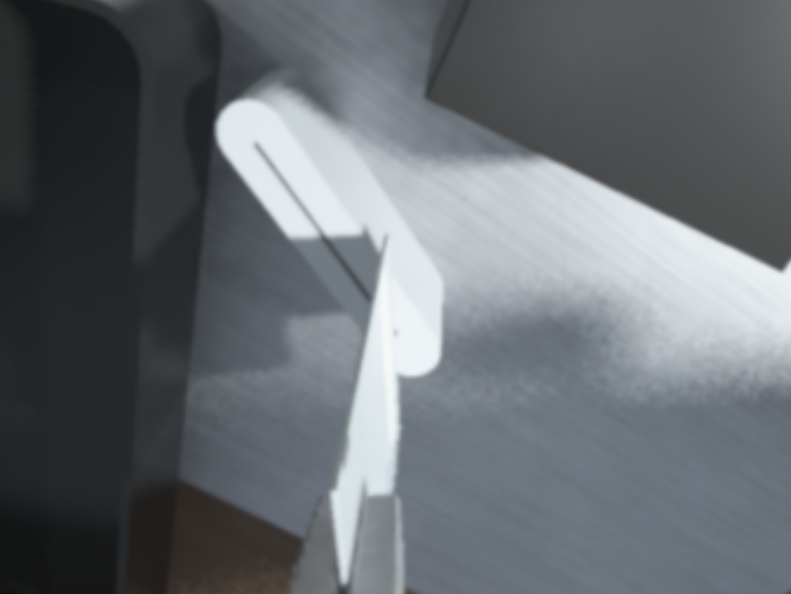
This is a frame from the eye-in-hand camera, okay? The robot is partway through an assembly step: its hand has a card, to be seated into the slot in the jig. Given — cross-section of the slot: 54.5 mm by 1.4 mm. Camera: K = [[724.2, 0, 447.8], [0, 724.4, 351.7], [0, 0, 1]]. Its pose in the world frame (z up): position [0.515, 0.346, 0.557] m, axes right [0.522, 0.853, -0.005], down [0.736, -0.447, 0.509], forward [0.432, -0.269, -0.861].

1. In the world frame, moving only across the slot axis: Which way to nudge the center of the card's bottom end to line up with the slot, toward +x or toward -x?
-x
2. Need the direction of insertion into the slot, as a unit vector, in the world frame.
[0.00, 0.00, -1.00]
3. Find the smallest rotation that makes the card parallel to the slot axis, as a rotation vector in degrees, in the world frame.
[0, 0, 0]
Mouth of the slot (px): (330, 246)
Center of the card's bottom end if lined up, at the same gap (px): (330, 246)
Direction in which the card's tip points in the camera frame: [0.01, -0.51, 0.86]
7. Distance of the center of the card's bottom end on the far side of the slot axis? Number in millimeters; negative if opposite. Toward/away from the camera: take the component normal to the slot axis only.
19
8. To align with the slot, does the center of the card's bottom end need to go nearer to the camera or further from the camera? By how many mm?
Nearer, 19 mm
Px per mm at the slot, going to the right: 4.5
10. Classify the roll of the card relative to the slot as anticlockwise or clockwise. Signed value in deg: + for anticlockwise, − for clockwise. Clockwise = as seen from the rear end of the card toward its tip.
-31
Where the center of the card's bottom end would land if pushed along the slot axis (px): (393, 337)
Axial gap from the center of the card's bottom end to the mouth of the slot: 0 mm
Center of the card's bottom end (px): (393, 337)
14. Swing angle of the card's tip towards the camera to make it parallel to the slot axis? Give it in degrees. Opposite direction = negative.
0
